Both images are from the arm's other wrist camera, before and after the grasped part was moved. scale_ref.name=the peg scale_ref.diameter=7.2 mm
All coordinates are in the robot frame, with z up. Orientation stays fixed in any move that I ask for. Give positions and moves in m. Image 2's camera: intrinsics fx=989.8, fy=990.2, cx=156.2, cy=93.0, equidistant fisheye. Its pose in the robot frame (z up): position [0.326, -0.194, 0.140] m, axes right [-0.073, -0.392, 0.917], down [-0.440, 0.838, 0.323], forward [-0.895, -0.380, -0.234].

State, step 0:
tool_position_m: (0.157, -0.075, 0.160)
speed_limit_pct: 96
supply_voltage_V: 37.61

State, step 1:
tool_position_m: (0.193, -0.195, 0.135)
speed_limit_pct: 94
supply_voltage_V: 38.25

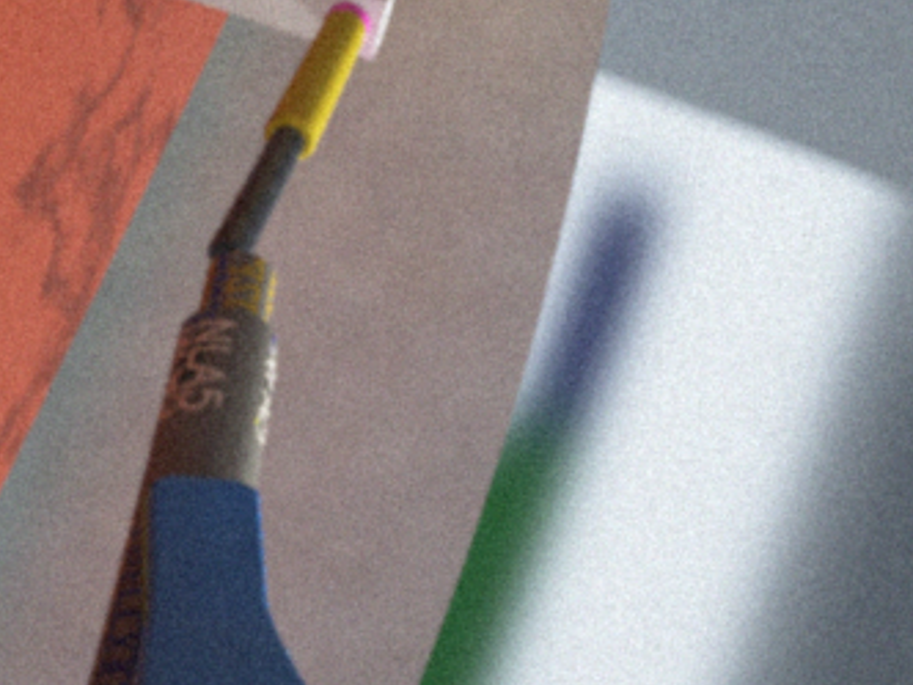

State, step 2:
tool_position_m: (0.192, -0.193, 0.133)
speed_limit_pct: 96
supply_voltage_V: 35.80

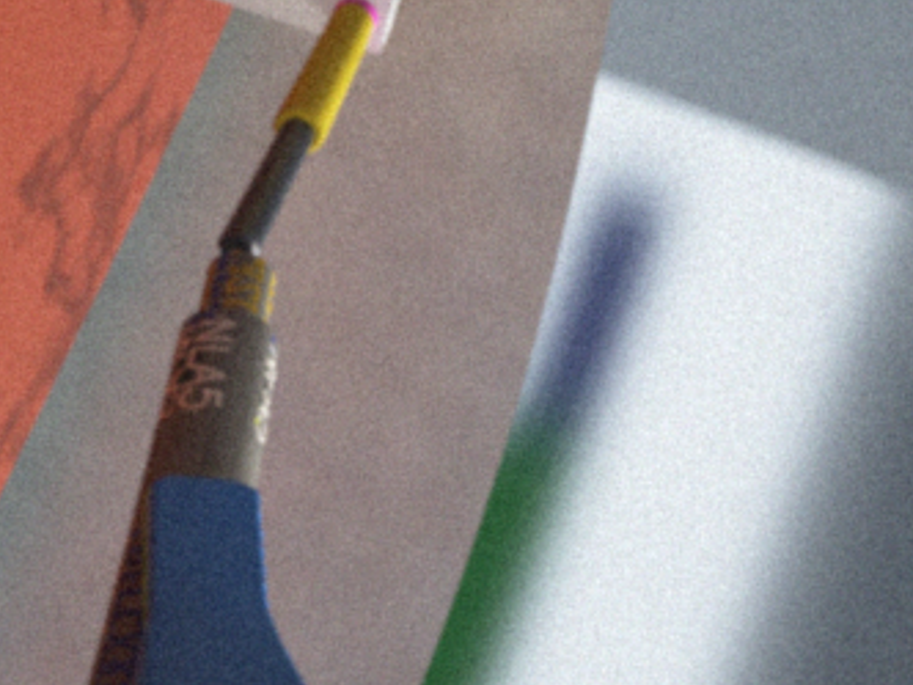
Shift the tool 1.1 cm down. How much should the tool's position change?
(0.000, 0.000, -0.011)

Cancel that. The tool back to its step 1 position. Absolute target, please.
(0.193, -0.195, 0.135)
